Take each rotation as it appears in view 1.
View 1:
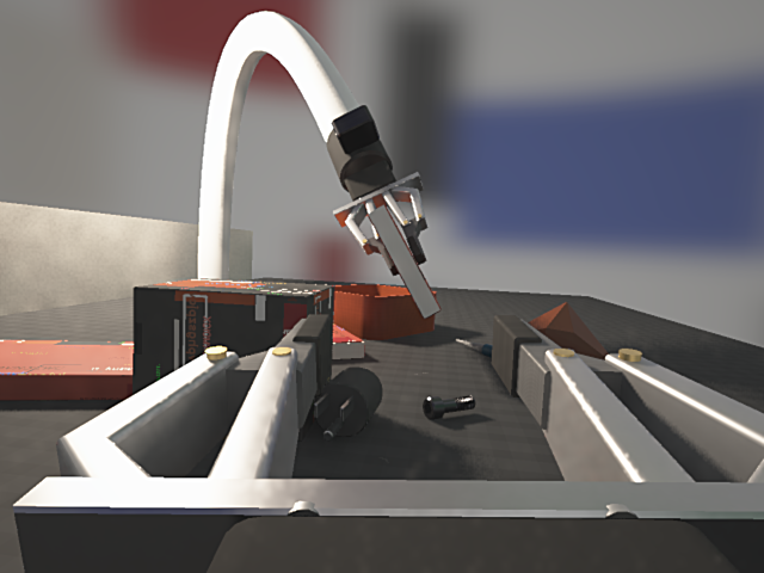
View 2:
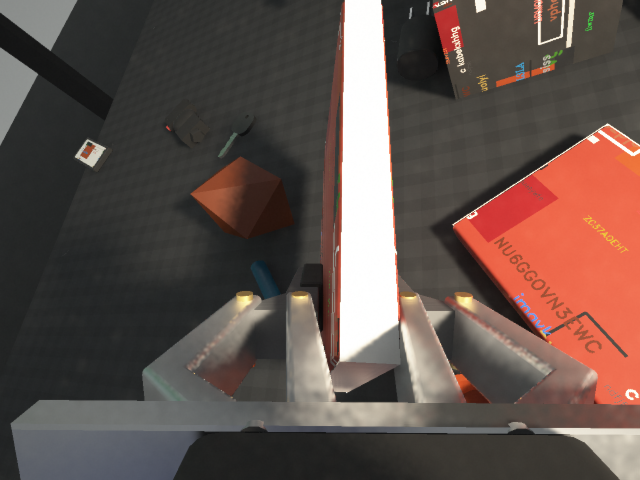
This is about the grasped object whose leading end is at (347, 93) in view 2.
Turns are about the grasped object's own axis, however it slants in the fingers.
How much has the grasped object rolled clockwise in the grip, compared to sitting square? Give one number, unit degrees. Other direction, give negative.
-4
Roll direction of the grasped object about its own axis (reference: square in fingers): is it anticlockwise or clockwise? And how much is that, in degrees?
Anticlockwise, 4°
